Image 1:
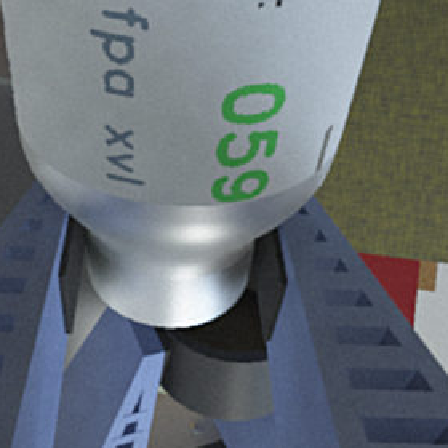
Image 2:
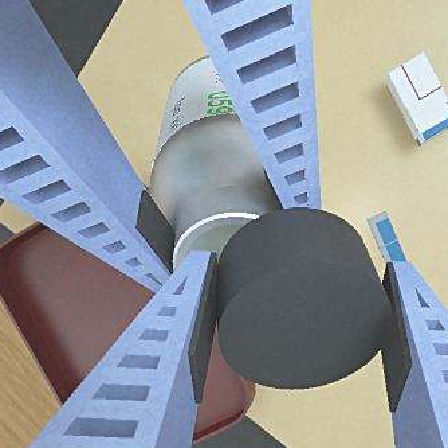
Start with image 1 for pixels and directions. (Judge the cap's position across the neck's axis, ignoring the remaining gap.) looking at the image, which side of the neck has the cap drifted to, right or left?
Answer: right

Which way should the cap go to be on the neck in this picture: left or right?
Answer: left

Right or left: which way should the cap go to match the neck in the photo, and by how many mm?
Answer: Left, 15 mm

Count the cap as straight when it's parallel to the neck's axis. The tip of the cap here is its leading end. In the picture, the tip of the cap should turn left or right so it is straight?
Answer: right

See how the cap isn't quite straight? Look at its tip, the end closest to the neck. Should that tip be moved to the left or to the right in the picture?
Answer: Right

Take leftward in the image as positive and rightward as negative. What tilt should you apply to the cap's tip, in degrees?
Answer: -2°

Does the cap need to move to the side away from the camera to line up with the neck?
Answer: No

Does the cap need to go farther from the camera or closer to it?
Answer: Closer to the camera, by 4 mm.

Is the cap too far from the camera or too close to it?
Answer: Too far from the camera, by 4 mm.
